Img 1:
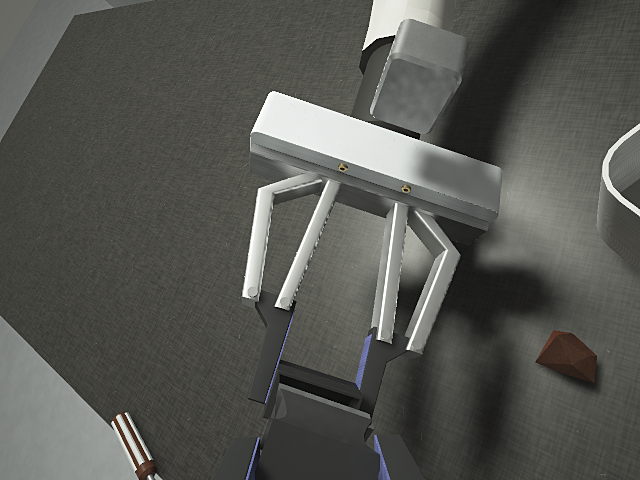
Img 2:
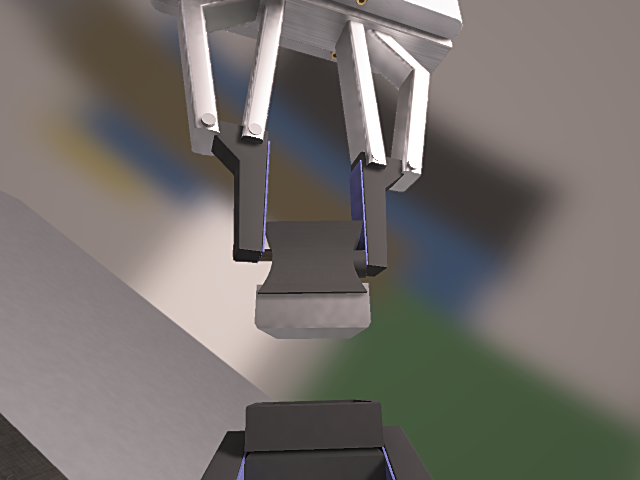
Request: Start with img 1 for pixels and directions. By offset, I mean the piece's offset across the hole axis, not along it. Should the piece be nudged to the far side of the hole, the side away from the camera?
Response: Yes
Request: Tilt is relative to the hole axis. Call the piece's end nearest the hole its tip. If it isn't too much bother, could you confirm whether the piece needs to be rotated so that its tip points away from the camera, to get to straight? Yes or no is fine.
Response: Yes
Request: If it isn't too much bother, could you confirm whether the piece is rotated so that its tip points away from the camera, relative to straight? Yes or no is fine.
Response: No
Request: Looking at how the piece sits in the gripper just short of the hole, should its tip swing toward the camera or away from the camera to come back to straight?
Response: Its tip should swing 5° away from the camera.
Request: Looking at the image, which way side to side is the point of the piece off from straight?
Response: Right
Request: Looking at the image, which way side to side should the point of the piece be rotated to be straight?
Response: Left
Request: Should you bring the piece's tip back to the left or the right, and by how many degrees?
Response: The left, 4°
